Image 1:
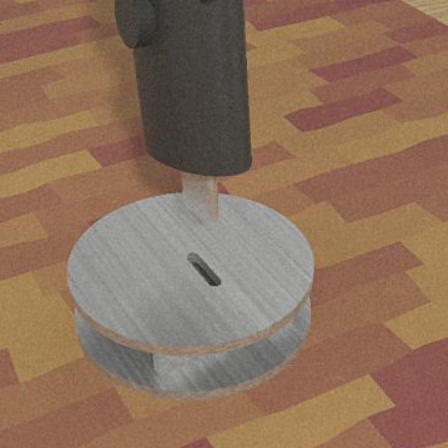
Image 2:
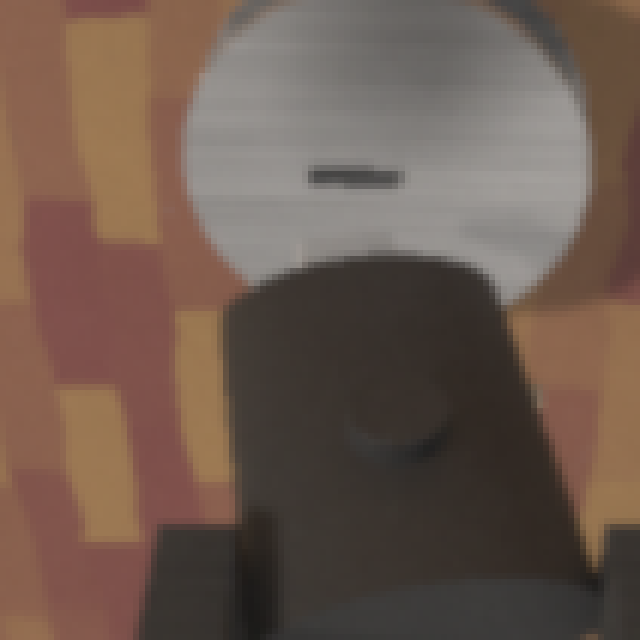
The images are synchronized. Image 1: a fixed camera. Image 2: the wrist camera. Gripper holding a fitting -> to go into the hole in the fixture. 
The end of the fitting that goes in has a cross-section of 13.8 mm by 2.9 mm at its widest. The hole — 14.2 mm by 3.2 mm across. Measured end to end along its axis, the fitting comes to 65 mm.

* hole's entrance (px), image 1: [203, 269]
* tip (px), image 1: [201, 212]
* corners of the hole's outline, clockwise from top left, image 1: [183, 255], [195, 251], [224, 283], [211, 287]
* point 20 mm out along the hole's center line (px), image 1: [200, 199]
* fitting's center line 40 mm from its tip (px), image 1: [185, 30]
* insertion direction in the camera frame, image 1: [0.00, 0.76, 0.65]
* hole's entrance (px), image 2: [355, 178]
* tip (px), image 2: [344, 243]
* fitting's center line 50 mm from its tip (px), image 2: [407, 526]
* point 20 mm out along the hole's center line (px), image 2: [342, 258]
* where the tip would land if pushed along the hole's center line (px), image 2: [355, 178]
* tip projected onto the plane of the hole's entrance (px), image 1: [204, 269]
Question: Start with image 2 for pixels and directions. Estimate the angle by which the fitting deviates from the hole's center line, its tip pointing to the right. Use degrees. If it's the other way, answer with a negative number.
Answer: -13
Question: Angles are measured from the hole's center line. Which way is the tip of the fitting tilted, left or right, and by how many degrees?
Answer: Left, 13 degrees
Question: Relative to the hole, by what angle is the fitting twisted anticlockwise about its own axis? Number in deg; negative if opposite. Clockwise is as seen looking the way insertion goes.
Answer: 0
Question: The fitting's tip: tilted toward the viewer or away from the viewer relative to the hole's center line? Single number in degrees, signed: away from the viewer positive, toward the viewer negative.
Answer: -1
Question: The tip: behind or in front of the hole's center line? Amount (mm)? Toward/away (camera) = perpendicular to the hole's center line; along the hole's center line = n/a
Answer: behind, 0.1 mm
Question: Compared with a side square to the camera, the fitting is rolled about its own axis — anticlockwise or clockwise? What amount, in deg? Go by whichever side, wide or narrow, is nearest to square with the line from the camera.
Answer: clockwise, 8°
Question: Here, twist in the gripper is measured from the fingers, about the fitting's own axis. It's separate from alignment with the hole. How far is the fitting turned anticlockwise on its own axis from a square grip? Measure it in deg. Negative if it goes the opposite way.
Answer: 0
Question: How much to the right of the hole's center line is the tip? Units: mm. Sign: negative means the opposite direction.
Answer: 0.0
